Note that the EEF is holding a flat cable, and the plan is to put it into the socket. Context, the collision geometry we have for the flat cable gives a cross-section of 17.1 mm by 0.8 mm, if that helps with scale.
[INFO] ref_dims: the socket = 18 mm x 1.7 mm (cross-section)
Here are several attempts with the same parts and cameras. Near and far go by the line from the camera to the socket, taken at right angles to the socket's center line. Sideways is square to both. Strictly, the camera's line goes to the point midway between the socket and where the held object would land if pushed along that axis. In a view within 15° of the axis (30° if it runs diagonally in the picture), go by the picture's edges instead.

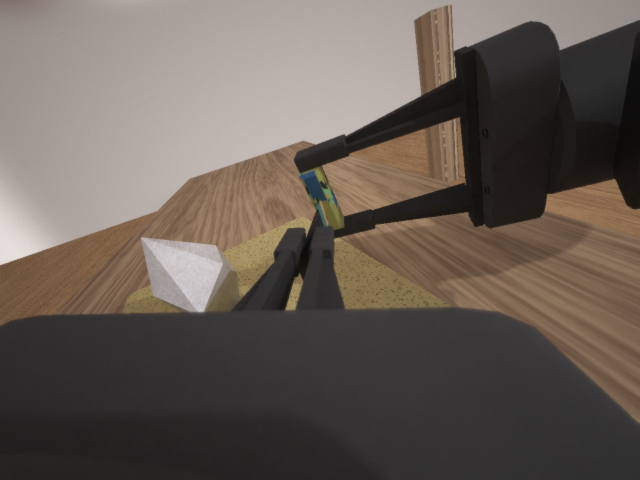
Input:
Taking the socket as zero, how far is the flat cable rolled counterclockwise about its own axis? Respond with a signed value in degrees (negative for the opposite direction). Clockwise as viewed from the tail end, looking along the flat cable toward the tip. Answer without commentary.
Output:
-6
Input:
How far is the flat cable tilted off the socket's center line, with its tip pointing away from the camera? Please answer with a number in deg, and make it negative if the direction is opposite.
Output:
2
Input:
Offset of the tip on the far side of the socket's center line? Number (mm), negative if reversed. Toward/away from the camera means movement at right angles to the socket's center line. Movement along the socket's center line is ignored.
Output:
-6.0
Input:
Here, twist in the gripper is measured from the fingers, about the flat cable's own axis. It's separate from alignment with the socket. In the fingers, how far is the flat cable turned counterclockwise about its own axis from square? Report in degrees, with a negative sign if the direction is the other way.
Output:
12
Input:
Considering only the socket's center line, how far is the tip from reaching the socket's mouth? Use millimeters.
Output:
12.5 mm

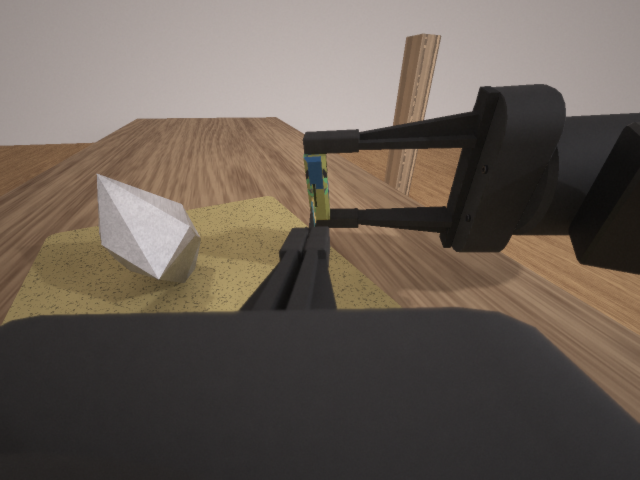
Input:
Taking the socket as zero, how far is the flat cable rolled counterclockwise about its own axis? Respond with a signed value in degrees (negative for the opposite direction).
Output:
0
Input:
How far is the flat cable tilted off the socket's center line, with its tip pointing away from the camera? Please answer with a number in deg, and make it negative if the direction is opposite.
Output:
0
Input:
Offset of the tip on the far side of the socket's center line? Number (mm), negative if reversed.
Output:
0.0
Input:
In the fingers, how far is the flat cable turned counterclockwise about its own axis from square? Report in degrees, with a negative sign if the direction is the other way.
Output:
0
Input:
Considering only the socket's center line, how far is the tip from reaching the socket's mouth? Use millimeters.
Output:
14.8 mm

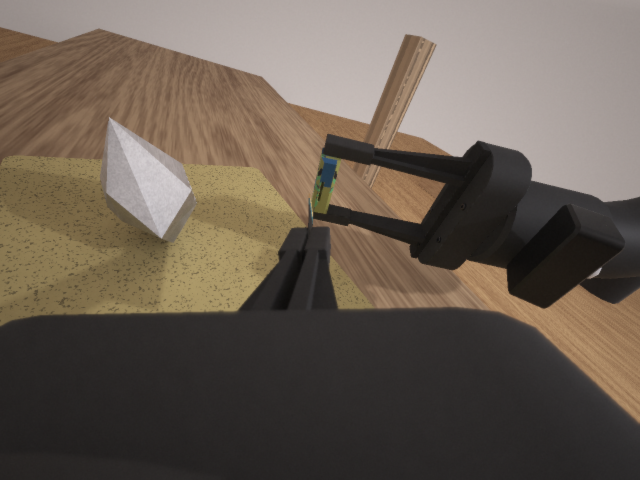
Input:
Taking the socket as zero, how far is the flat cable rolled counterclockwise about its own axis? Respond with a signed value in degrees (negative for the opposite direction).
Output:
16
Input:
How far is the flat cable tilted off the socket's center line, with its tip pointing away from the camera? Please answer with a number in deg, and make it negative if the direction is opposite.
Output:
-2
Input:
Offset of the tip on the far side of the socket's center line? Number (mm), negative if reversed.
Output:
-13.6
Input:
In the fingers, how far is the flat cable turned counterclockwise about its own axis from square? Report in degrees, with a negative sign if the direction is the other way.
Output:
0
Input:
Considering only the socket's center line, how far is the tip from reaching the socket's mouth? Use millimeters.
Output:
32.9 mm

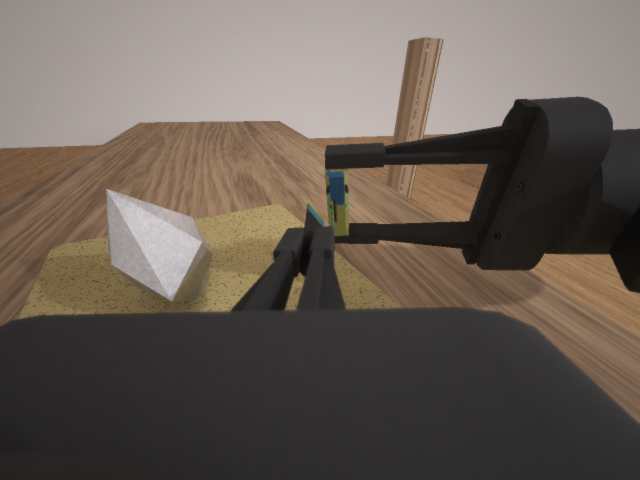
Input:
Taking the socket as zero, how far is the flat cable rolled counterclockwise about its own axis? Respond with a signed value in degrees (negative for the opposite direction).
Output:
30
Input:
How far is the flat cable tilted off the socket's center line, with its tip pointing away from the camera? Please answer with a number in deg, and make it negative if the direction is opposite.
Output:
1
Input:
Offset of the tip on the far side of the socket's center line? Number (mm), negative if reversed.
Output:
-2.2
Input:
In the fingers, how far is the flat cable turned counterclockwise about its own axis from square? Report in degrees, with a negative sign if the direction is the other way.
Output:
30
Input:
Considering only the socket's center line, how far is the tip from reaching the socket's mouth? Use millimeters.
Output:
1.0 mm

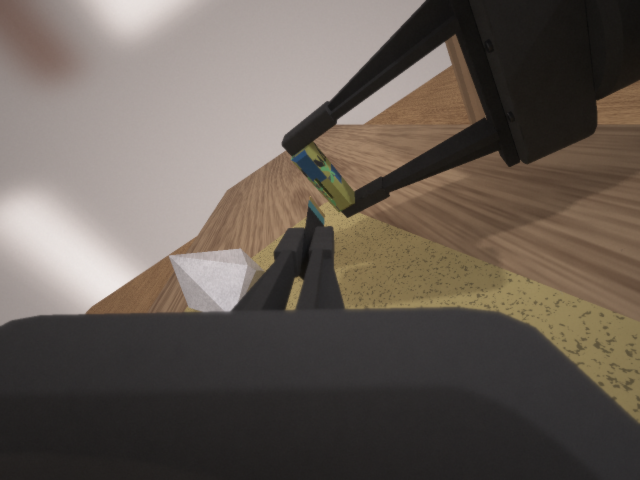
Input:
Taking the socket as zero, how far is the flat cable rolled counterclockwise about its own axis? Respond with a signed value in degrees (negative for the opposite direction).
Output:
-7
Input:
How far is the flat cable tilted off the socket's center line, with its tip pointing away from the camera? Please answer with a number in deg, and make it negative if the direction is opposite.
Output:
-2
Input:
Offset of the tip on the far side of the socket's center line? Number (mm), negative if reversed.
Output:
6.7
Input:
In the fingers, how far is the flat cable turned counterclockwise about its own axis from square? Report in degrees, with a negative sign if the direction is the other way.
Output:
27
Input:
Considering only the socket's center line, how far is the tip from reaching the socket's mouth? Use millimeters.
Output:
9.3 mm

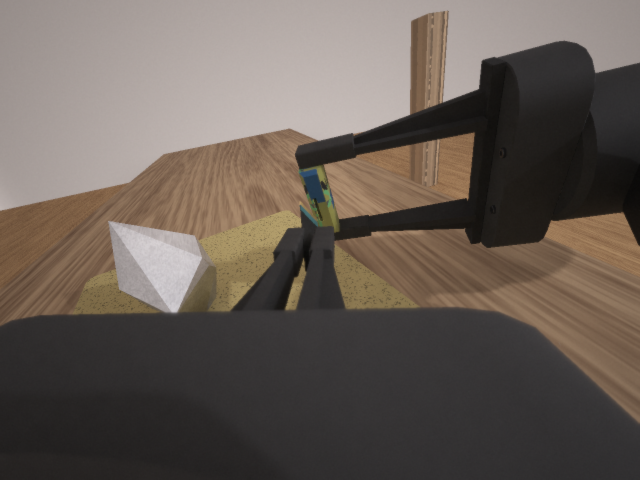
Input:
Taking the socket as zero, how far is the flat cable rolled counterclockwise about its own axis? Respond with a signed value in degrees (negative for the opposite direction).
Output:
21
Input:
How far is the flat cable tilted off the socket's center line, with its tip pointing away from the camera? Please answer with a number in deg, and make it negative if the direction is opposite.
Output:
3
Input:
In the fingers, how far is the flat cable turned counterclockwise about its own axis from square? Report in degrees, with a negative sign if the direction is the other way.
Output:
32
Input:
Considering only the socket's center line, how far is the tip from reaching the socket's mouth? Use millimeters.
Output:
0.6 mm

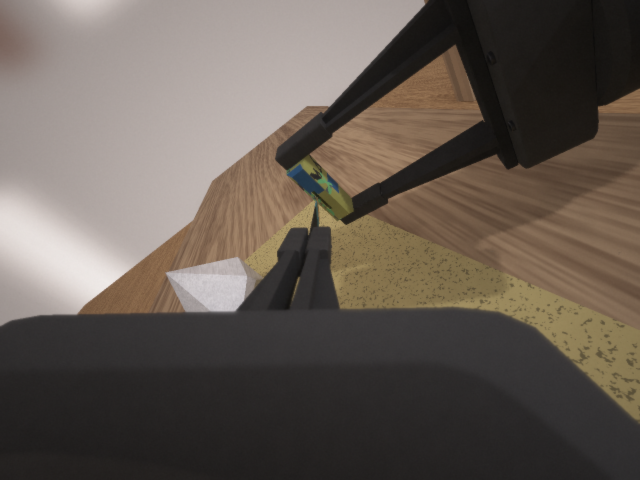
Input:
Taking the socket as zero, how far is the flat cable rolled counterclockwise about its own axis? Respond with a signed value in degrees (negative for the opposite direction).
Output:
-35
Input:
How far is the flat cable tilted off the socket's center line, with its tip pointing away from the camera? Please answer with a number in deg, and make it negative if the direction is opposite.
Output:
6
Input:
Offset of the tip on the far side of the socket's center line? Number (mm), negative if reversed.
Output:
5.3
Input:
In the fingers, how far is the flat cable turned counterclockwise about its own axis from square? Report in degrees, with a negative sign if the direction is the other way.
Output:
0
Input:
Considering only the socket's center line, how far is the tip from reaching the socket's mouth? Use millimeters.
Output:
1.1 mm

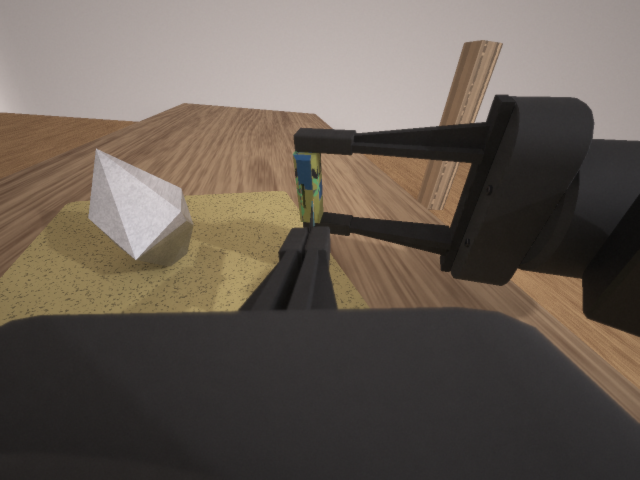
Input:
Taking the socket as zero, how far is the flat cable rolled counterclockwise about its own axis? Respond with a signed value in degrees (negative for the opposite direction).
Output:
-1
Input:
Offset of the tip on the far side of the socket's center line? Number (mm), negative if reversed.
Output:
2.3
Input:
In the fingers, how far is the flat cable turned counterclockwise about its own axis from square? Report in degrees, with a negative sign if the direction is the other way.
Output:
-3
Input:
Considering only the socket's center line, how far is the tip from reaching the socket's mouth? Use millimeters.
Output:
4.4 mm
